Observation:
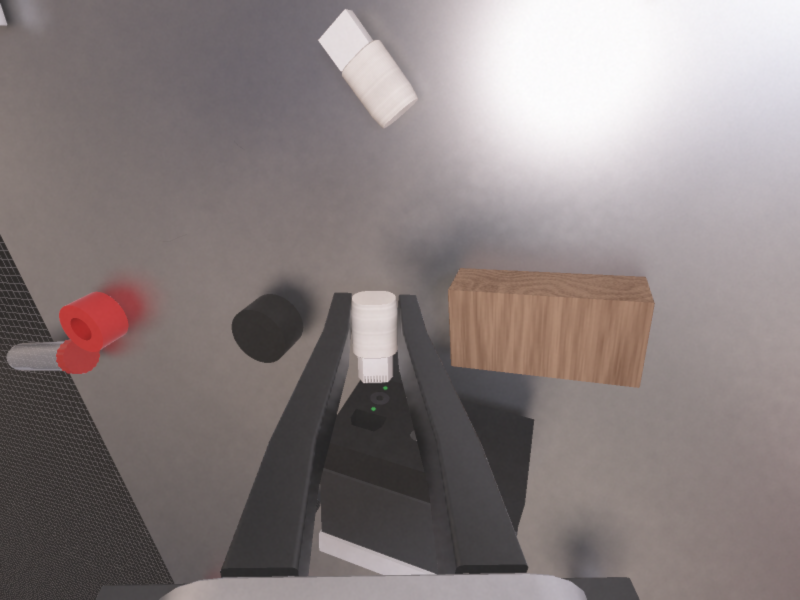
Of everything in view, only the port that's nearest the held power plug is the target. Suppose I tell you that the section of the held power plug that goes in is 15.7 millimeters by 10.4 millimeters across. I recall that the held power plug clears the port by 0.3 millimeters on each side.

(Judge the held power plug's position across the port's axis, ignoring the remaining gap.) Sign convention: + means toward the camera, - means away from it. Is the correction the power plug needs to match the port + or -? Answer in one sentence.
The correction is +.

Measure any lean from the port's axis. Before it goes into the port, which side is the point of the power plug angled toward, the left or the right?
It's angled toward the right.

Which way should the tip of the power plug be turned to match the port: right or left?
Left

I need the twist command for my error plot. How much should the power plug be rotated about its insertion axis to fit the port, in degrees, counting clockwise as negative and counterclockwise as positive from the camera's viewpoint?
-22°

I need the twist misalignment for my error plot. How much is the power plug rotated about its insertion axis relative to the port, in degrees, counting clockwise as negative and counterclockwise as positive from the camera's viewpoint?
22°

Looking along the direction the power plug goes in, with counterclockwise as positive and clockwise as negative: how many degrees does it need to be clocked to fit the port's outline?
-22°

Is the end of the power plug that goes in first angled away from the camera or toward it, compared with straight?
toward

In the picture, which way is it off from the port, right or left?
right
